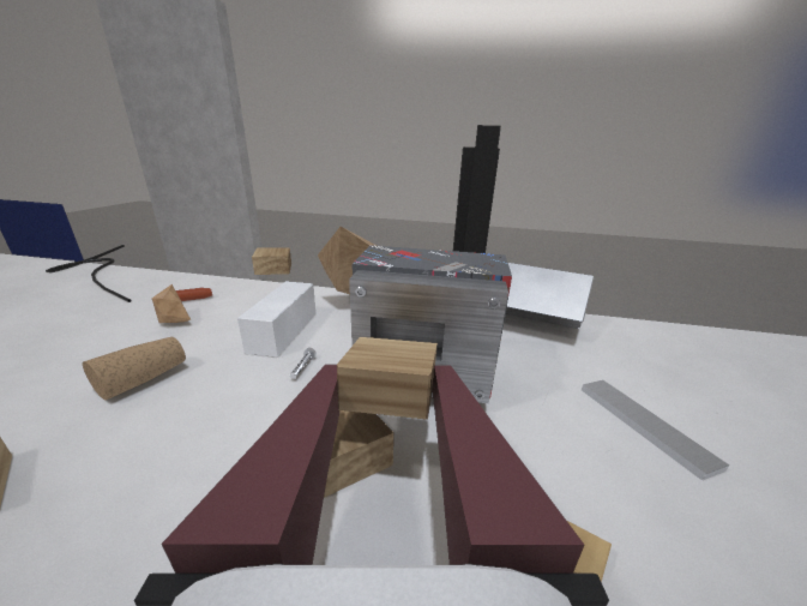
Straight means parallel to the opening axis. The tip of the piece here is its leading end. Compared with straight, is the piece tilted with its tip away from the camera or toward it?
It's tilted with its tip away from the camera.
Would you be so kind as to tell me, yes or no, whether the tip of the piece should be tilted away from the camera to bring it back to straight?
No
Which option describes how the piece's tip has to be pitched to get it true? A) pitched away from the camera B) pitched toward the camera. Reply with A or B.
B
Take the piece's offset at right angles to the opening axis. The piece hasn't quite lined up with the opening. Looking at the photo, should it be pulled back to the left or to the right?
It should be pulled back to the right.
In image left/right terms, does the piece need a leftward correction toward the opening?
No
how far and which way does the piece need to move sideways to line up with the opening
1 mm right
